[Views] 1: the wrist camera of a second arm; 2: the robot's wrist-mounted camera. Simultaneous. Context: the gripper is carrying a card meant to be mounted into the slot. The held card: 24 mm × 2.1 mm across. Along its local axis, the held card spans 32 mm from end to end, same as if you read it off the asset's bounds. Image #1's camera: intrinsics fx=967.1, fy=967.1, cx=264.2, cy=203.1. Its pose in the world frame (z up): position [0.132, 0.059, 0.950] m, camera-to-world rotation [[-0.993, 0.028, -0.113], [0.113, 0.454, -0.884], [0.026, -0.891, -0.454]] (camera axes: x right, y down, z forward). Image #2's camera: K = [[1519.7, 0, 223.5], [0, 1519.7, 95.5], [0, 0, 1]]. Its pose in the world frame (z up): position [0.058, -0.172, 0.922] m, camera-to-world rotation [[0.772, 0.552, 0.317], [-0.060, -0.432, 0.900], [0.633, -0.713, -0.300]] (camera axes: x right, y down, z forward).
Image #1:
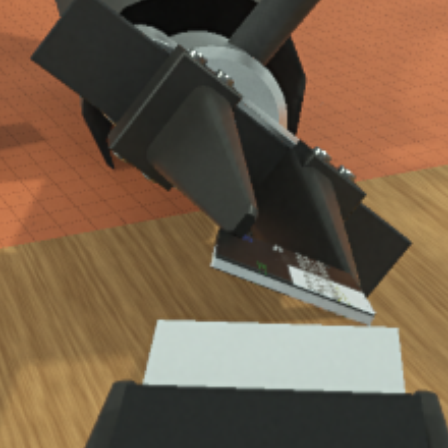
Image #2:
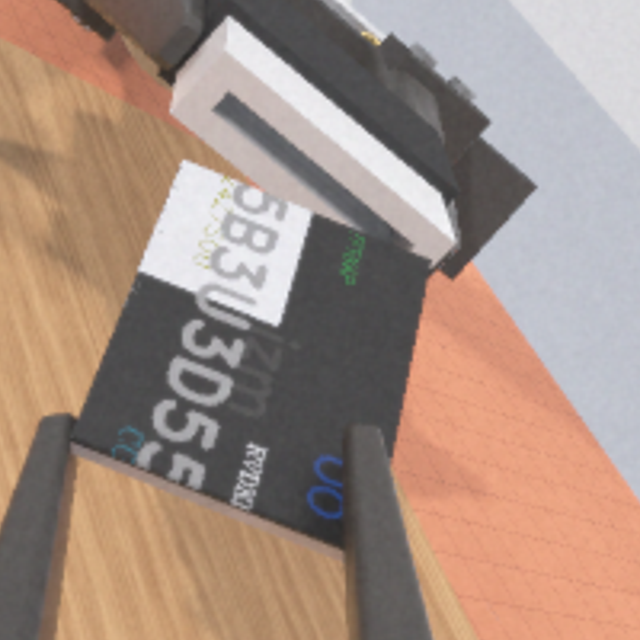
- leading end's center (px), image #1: (293, 290)
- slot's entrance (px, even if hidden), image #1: (276, 349)
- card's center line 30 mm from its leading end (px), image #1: (283, 256)
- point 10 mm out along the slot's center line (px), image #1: (279, 303)
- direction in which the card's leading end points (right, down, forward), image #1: [0.03, 0.10, -0.99]
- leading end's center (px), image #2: (304, 215)
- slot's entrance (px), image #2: (314, 178)
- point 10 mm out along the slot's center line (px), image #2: (318, 216)
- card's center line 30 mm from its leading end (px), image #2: (224, 483)
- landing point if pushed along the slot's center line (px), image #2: (300, 167)
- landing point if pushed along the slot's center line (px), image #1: (291, 350)
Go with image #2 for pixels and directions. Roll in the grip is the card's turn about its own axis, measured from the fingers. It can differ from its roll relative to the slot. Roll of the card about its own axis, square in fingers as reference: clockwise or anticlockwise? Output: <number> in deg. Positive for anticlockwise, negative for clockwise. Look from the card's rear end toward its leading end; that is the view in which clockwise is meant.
-17
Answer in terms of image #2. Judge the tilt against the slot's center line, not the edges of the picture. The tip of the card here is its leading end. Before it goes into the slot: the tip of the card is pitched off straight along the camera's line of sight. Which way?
Toward the lens
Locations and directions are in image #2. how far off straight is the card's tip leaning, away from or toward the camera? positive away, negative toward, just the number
-21°
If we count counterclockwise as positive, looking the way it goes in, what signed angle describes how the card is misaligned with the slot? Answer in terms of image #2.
21°
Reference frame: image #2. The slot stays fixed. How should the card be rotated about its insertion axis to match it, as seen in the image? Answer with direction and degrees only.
clockwise 21 degrees
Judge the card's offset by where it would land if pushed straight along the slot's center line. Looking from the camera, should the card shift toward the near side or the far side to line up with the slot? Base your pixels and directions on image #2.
Far side
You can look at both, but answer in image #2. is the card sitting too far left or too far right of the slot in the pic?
too far left
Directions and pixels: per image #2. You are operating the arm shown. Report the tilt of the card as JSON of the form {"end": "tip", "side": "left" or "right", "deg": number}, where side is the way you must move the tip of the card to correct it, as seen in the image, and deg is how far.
{"end": "tip", "side": "left", "deg": 15}
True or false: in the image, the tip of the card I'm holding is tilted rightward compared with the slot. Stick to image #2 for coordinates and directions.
True
